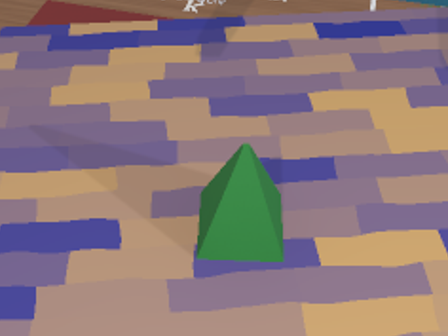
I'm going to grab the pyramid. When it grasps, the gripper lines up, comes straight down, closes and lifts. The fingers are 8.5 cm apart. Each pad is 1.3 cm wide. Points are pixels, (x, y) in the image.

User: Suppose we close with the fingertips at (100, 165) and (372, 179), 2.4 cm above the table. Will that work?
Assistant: Yes
